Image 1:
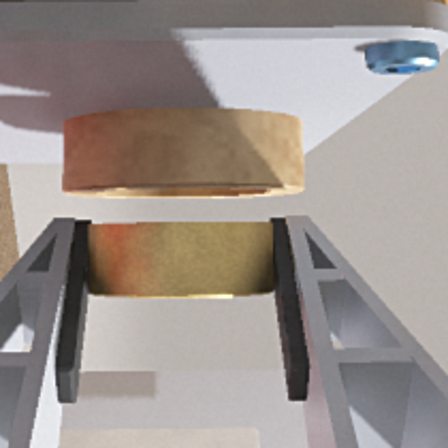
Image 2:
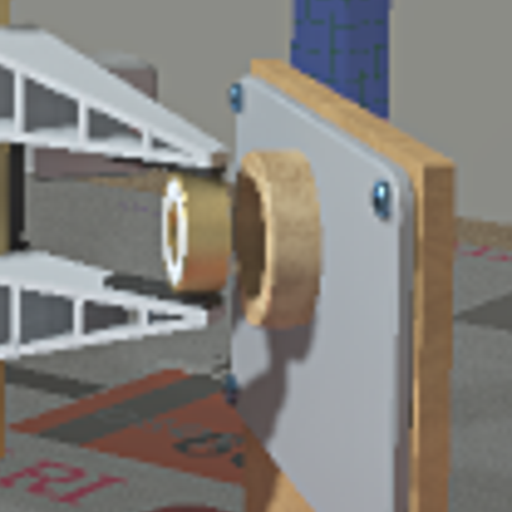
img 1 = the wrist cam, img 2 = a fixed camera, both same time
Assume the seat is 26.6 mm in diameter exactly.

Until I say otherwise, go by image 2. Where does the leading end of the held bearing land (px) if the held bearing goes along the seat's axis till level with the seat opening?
x=239, y=230

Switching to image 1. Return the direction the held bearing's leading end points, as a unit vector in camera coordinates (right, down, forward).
[-0.01, -0.99, 0.15]

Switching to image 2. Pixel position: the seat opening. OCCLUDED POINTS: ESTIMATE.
x=250, y=238

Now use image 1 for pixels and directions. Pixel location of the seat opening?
x=183, y=193

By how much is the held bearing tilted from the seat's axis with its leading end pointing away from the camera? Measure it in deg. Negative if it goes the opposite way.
0

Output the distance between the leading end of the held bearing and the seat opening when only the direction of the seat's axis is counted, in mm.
5 mm

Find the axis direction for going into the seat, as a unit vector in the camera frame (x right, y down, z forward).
[-0.01, -0.99, 0.15]

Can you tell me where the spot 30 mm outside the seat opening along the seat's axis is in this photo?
x=185, y=397

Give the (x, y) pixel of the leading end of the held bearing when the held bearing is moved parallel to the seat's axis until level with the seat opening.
x=180, y=189

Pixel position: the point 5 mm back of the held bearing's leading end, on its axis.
x=181, y=259

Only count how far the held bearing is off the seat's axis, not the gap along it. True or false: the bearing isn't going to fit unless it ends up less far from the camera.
False

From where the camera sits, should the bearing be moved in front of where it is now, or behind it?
behind

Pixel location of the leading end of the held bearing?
x=180, y=223

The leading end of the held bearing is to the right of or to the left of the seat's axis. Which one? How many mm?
0 mm

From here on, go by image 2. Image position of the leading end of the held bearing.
x=217, y=230
